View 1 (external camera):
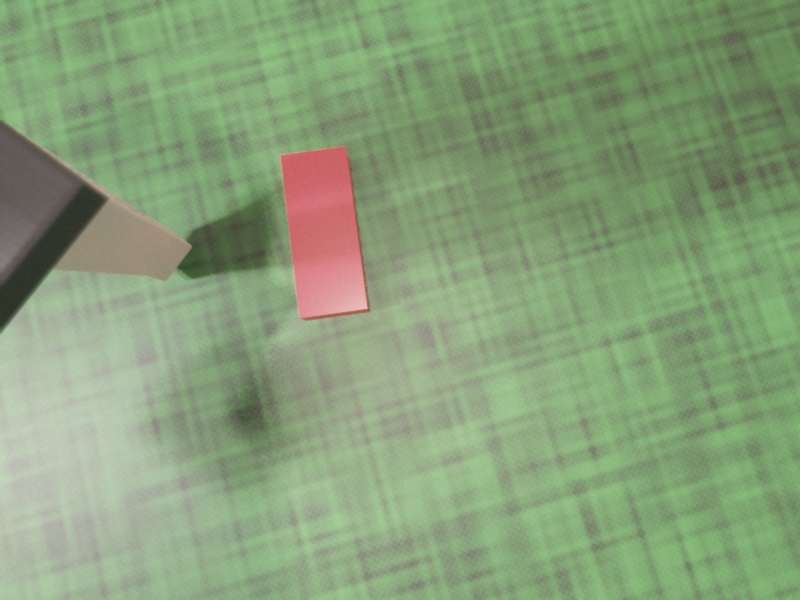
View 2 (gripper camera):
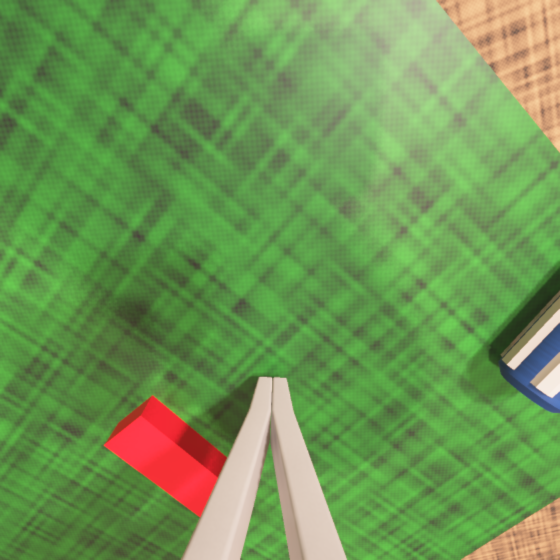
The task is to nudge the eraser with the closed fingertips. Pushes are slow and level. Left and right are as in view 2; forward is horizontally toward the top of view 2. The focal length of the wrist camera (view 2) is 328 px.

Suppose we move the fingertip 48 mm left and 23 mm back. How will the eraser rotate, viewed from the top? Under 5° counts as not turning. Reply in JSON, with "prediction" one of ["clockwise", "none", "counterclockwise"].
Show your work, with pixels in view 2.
The push goes from (271, 393) to (153, 441).
In view 2, it goes mostly left.
The center of mass is at (178, 458). Projected to the push's height, it's at (177, 462).
The push's line passes above the center of mass.
Pushing left, above the center of mass, turns it counterclockwise.
Answer: {"prediction": "counterclockwise"}

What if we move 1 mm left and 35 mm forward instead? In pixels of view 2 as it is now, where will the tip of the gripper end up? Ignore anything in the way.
(267, 308)

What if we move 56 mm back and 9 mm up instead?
(272, 523)
